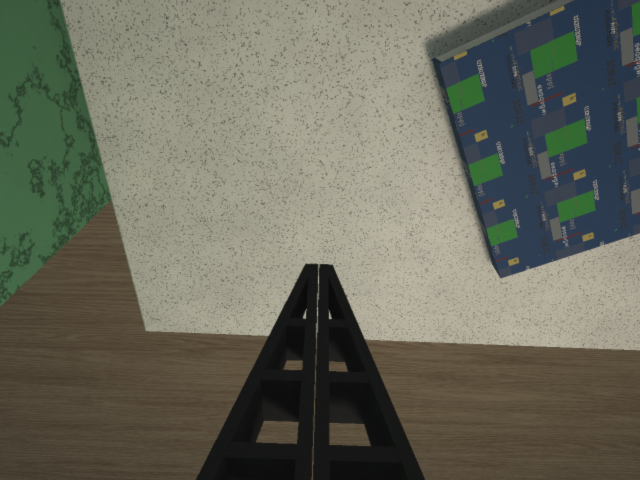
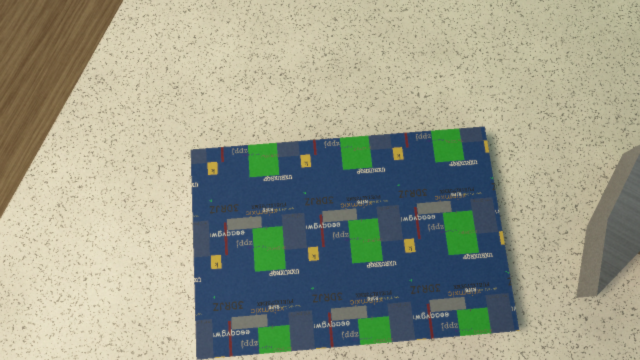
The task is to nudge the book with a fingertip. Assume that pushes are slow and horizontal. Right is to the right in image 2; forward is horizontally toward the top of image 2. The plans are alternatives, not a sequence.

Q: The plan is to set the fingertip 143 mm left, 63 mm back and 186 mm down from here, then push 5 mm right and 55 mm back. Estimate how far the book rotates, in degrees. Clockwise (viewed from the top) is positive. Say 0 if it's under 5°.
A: -14

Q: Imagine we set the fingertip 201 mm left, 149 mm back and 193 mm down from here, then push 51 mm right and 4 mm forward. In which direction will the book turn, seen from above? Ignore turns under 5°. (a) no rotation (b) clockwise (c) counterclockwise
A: a
